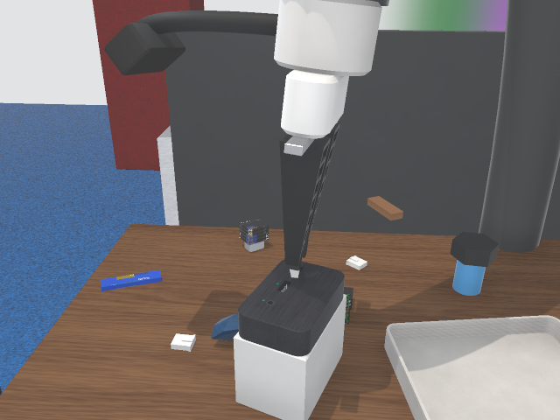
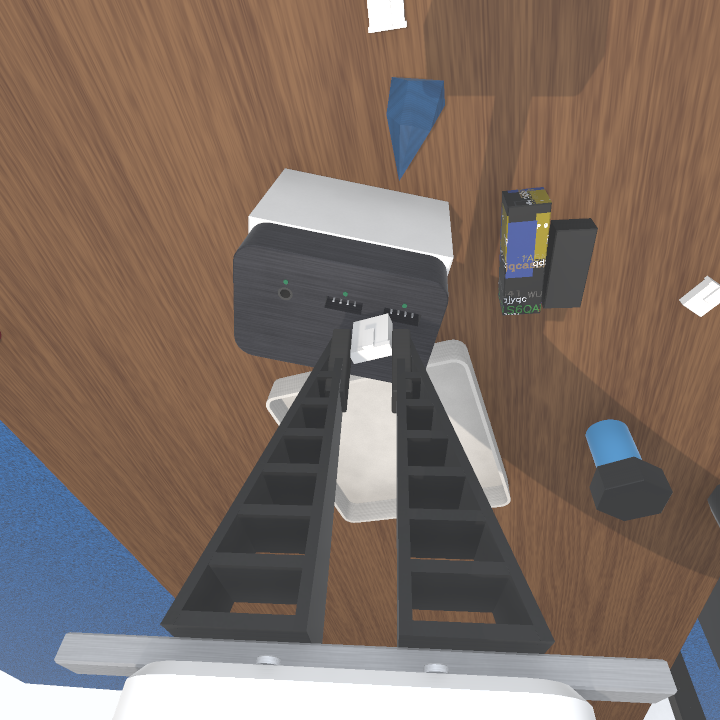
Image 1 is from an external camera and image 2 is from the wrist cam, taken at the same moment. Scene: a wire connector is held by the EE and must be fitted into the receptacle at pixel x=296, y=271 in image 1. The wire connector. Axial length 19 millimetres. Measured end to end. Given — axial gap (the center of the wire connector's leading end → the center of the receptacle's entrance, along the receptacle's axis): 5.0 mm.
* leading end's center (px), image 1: (293,273)
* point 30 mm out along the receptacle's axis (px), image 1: (297,238)
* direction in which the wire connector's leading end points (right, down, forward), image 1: [-0.11, 0.91, 0.40]
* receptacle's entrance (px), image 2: (401,317)
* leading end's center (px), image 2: (372,322)
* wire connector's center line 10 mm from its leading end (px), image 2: (372,338)
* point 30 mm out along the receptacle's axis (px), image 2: (397,363)
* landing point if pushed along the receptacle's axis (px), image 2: (374,315)
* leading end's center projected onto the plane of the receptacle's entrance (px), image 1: (293,278)
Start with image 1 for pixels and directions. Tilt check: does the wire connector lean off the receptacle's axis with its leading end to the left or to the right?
left
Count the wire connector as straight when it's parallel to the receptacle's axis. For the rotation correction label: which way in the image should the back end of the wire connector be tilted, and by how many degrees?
Left, 6°
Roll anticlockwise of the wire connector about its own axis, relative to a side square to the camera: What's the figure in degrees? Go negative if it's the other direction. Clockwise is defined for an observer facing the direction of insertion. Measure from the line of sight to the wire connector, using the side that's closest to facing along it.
10
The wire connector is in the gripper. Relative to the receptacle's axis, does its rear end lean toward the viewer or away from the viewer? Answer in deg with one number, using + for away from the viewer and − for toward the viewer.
2
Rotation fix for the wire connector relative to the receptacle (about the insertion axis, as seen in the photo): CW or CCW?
CW
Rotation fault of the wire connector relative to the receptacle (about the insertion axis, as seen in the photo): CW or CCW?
CCW
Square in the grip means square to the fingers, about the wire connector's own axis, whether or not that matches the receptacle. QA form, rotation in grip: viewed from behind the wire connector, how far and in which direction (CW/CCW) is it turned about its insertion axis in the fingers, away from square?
19° CCW
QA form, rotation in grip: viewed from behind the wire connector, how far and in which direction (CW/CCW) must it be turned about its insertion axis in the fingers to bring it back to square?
19° CW
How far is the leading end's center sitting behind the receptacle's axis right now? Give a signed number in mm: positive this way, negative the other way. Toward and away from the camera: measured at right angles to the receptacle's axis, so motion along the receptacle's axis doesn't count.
-11
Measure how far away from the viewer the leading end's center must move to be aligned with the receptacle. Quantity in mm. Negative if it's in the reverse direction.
11
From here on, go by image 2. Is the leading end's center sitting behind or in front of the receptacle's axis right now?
behind
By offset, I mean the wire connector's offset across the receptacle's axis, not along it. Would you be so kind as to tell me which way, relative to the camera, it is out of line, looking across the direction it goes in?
Away from the camera
